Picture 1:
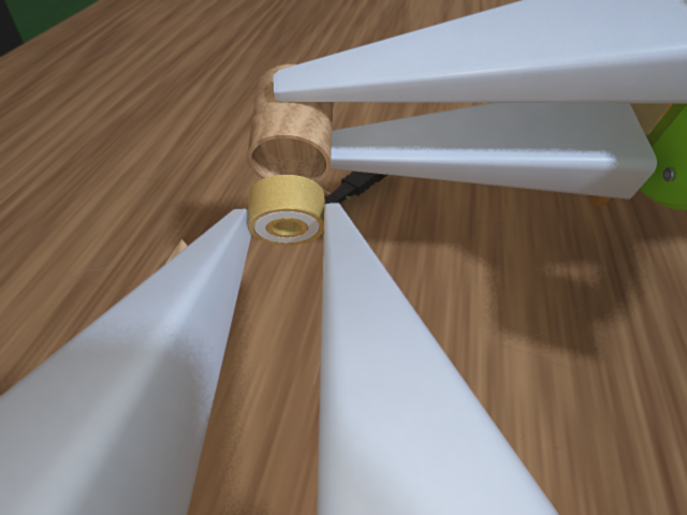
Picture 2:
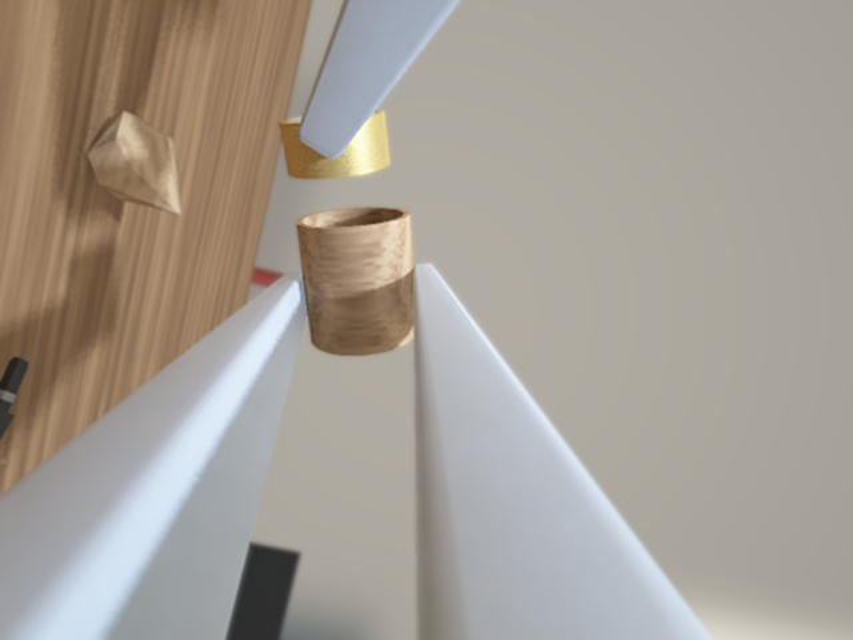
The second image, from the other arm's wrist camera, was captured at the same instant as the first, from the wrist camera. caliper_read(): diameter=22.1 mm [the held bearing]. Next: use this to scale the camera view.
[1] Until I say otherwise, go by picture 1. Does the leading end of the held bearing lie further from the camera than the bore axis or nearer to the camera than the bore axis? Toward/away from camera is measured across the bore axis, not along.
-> Further
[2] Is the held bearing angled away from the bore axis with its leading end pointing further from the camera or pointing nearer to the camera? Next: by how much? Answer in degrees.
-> Nearer, 1°
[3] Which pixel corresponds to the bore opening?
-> (289, 163)
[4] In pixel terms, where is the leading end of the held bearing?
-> (286, 196)
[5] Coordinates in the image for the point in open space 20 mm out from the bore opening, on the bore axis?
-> (283, 219)
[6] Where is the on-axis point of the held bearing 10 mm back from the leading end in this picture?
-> (287, 226)
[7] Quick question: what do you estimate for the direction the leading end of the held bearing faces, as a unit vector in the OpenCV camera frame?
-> [-0.06, -0.90, 0.44]
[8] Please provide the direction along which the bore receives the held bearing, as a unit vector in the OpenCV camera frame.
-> [0.02, -0.88, 0.47]
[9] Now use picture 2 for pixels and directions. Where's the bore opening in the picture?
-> (353, 216)
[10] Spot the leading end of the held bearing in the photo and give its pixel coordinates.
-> (339, 168)
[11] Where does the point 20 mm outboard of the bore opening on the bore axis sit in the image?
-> (343, 122)
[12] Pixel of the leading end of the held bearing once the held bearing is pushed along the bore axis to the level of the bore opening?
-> (344, 217)
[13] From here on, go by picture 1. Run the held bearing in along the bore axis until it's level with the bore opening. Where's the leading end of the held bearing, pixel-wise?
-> (289, 167)
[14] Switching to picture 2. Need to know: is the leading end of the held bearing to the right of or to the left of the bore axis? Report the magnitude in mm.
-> Left, 1.9 mm
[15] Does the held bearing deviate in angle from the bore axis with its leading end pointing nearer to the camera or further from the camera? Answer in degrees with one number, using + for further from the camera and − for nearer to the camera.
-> +4
